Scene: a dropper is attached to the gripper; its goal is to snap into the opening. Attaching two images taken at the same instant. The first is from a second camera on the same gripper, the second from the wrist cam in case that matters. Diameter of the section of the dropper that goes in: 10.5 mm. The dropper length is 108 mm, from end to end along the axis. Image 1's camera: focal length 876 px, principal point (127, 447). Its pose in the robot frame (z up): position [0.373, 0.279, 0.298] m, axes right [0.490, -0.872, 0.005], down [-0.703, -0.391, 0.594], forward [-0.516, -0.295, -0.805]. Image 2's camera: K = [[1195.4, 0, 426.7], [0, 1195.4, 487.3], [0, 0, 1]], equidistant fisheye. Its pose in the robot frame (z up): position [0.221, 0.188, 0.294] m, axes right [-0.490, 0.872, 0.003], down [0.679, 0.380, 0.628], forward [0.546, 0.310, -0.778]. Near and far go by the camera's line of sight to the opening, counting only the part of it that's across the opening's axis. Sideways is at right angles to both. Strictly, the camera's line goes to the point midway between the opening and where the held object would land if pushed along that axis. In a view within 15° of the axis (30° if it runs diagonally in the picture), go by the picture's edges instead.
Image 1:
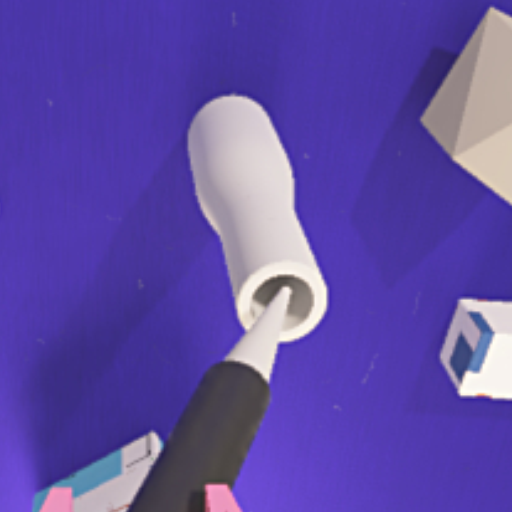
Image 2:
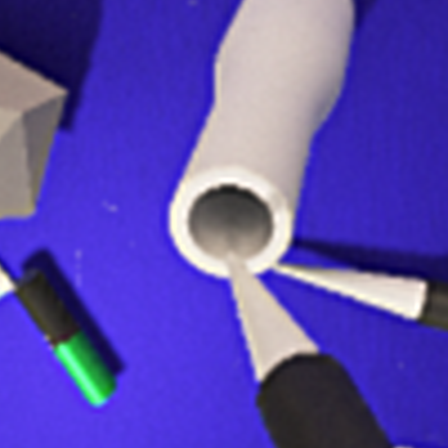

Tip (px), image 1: (285, 291)
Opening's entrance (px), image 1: (282, 303)
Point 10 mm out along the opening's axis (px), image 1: (288, 324)
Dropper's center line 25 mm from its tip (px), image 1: (258, 345)
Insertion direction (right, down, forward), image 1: [-0.01, -0.59, 0.80]
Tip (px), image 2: (231, 258)
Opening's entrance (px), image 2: (230, 224)
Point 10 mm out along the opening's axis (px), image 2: (221, 252)
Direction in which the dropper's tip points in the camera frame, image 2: [-0.36, -0.58, 0.73]
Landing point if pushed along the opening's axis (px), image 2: (233, 249)
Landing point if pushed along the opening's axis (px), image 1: (283, 284)
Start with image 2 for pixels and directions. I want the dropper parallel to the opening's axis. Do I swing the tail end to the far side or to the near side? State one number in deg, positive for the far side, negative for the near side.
8
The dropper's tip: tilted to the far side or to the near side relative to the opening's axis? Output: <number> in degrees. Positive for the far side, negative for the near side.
8
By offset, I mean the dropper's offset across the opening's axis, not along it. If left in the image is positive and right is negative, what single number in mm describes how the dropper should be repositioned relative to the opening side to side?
+1.7 mm
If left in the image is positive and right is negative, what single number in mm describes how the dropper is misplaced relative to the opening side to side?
-1.7 mm
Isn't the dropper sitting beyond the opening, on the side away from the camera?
Yes
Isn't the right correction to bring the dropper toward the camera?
Yes
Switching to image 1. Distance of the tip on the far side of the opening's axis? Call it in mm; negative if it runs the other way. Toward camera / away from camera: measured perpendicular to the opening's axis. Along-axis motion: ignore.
-4.4
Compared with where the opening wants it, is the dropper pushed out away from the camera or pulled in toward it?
Pulled in
